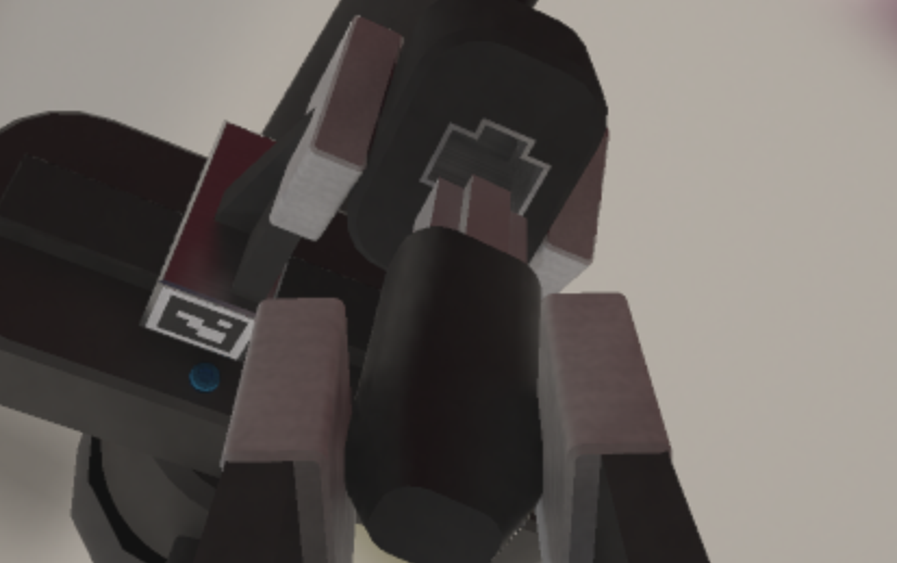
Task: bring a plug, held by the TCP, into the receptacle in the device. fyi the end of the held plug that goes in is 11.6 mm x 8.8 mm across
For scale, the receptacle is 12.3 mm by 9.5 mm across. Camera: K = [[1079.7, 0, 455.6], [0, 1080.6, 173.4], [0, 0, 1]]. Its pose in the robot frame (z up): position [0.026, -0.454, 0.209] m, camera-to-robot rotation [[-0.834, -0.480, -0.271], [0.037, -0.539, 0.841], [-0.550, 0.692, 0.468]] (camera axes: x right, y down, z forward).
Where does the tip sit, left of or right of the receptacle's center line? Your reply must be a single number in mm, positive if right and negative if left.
-2.2
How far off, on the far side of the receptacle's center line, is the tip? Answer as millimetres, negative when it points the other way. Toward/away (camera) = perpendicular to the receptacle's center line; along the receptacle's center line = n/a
3.2
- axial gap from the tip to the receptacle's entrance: 5.1 mm
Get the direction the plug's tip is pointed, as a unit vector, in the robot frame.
[-0.09, 0.99, 0.08]
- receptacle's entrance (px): (485, 173)
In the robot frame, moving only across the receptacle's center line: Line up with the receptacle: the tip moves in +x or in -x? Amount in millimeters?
+x, 0.3 mm
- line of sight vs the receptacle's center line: 27°
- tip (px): (471, 218)
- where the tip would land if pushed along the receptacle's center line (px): (469, 198)
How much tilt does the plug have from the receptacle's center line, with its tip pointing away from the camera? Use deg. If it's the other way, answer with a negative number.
2
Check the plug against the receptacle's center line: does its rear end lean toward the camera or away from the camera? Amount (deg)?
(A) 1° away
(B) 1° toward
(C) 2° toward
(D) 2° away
C
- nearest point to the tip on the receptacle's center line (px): (487, 193)
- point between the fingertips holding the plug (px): (444, 404)
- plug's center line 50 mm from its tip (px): (435, 523)
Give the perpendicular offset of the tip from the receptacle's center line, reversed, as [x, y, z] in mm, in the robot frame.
[0.3, 0.5, -3.9]
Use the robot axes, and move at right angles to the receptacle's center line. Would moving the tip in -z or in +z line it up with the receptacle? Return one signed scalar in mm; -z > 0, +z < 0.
3.9
